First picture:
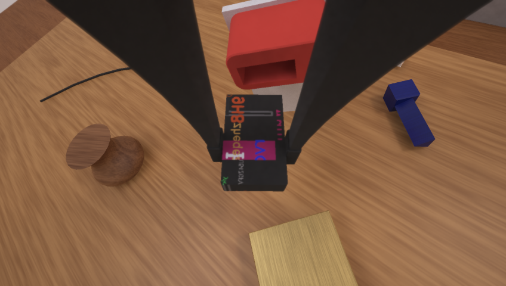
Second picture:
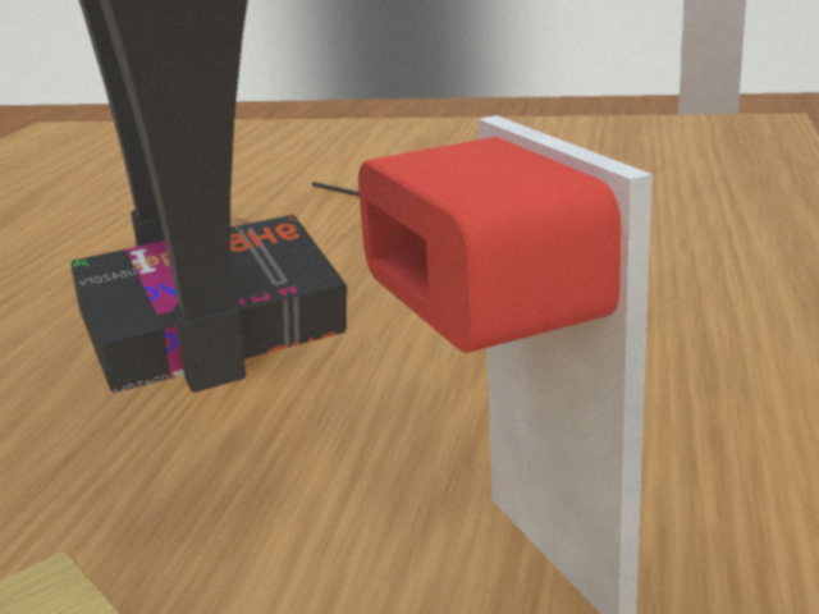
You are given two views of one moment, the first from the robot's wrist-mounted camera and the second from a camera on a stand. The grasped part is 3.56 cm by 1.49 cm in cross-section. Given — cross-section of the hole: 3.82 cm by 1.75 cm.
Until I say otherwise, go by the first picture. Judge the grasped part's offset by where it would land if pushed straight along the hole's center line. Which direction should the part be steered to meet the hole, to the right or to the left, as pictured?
It should be steered to the right.
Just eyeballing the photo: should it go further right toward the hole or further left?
It should go further right.
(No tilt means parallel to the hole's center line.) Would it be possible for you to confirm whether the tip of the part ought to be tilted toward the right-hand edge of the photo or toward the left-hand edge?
It ought to be tilted toward the right-hand edge.
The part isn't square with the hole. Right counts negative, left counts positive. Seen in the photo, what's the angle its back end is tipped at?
-2°
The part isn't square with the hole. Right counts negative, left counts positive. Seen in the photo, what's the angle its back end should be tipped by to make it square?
2°
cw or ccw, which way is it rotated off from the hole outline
cw
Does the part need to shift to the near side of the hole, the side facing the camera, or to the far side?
near
